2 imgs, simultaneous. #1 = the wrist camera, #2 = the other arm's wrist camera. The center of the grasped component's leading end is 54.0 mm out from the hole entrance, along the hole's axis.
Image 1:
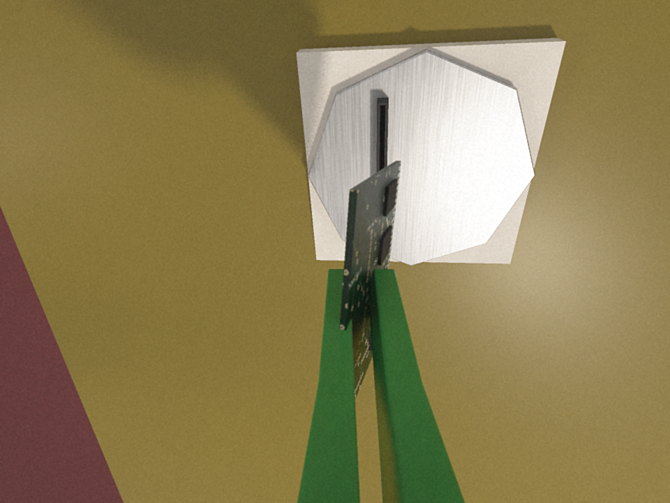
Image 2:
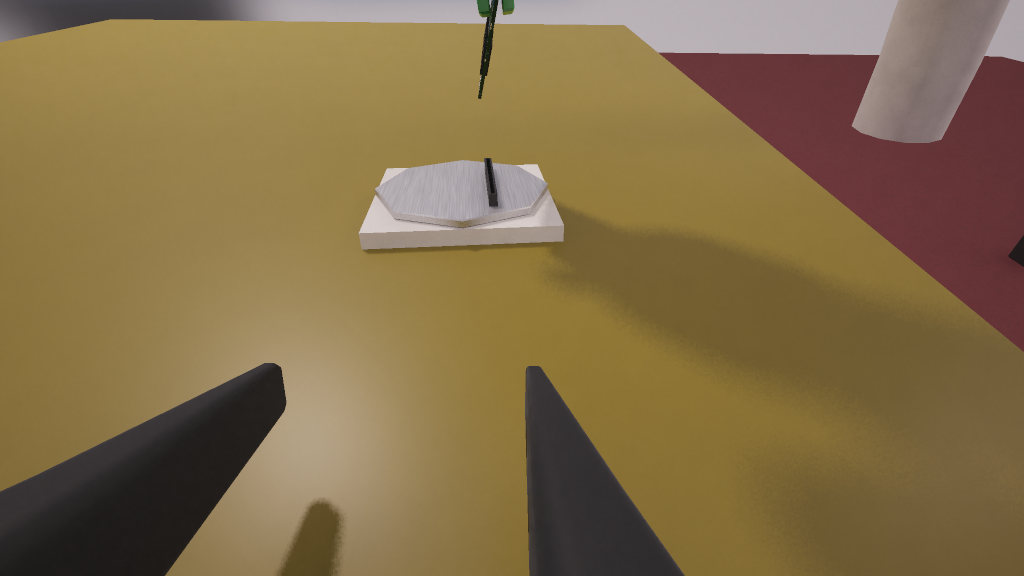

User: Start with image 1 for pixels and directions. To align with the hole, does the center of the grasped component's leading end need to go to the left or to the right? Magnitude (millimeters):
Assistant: 3 mm left

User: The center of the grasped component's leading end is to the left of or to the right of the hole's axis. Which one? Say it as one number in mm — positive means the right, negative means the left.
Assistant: +3

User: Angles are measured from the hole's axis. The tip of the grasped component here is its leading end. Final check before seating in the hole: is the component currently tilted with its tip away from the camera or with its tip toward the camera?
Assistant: It is tilted with its tip 16° away from the camera.

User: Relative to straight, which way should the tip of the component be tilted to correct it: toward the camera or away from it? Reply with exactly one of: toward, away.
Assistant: toward

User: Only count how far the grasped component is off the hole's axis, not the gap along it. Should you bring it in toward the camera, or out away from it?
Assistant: In toward the camera

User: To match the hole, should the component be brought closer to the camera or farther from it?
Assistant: Closer

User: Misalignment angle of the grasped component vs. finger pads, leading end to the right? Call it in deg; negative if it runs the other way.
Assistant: +18

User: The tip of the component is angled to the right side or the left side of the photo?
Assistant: It is angled to the right side.

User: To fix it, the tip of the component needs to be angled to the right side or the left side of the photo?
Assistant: It needs to be angled to the left side.

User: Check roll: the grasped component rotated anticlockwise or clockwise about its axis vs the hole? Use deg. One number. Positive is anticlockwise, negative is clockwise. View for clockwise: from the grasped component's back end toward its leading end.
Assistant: -3

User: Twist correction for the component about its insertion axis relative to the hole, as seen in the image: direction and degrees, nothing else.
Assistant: counterclockwise 3°
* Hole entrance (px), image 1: (381, 178)
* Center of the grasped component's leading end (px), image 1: (388, 254)
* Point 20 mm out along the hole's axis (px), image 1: (381, 198)
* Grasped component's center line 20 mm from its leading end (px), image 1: (375, 276)
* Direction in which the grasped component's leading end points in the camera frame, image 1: [0.30, -0.32, 0.90]
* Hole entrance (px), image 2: (490, 174)
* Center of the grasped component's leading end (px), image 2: (482, 73)
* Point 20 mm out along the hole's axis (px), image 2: (489, 139)
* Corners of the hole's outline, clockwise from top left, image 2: (486, 158), (489, 158), (495, 192), (490, 193)
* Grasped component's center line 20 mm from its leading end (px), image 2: (488, 33)
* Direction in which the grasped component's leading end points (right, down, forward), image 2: [-0.22, 0.68, 0.70]
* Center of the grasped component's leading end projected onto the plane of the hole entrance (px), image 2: (485, 172)
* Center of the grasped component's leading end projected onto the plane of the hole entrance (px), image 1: (387, 186)

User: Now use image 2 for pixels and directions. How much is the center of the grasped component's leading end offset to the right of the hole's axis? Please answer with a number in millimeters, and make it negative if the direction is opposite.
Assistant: -3
